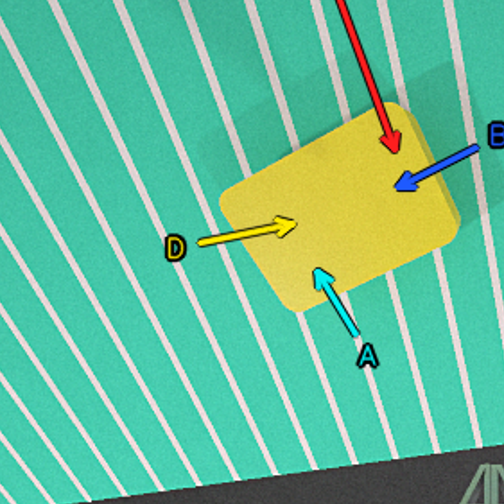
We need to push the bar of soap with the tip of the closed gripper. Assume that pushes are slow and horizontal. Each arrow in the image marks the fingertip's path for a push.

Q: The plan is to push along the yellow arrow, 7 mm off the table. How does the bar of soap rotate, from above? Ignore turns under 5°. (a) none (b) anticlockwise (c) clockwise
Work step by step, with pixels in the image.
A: The push goes from (200, 242) to (292, 224).
In the image, it goes mostly right.
The center of mass is at (348, 213). Projected to the push's height, it's at (352, 212).
The push's line passes through the center of mass.
Pushing right, through the center of mass, slides it with almost no turn.
Answer: a
